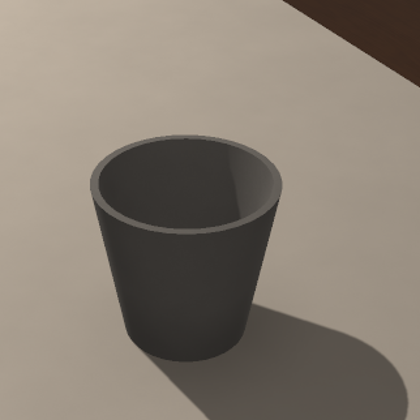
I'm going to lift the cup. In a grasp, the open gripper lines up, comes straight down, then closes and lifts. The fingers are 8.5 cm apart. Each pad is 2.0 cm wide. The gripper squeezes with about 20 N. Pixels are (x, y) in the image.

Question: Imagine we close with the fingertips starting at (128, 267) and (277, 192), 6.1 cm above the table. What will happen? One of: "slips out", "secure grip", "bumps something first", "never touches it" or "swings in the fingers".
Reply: secure grip
